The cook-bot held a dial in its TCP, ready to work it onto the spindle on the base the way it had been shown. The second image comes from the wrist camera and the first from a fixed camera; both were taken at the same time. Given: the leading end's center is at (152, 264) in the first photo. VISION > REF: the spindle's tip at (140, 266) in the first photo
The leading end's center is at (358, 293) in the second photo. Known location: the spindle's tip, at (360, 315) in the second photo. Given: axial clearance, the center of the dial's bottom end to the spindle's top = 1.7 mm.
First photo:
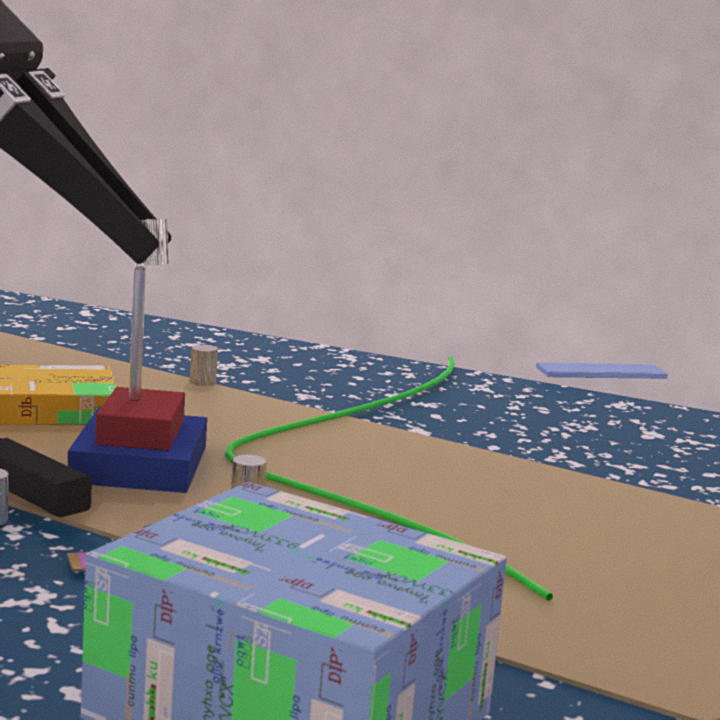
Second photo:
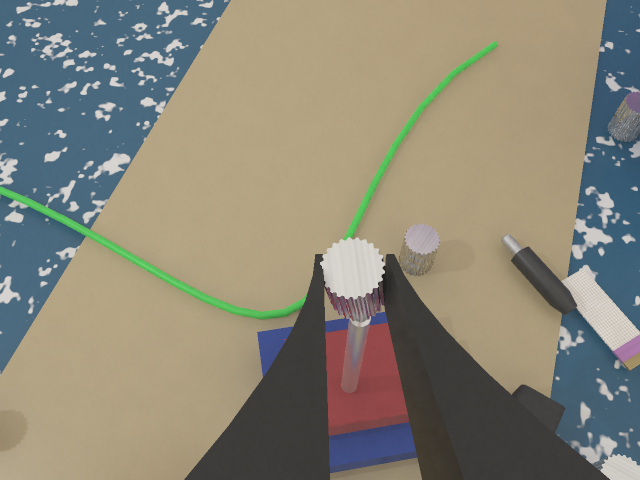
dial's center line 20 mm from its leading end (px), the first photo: (150, 222)
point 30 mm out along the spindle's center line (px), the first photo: (142, 205)
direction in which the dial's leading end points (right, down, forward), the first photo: [0.03, 0.99, 0.10]
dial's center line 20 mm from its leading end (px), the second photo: (352, 269)
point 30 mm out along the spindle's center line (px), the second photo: (368, 264)
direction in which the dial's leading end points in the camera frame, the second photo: [0.13, 0.37, 0.92]
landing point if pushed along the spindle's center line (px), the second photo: (357, 295)
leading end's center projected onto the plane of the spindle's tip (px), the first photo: (152, 268)
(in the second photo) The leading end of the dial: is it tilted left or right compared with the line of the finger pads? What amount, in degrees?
right, 7.5°
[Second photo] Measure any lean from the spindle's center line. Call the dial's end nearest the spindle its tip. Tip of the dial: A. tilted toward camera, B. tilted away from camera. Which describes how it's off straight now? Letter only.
B
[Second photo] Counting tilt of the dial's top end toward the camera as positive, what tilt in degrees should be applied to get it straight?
-9.3°
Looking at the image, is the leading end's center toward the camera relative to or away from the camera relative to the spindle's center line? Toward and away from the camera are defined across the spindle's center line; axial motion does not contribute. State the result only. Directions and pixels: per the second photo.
away
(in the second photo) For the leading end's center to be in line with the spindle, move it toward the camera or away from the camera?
toward
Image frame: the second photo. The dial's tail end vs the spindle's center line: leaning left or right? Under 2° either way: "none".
left
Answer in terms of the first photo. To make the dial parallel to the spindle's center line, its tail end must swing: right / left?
right
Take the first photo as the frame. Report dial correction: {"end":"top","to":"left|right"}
{"end":"top","to":"right"}
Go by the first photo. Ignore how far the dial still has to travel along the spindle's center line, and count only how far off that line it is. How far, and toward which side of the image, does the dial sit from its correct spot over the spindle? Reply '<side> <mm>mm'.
right 5.8mm
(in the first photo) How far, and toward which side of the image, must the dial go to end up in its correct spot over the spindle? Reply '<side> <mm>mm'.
left 5.8mm
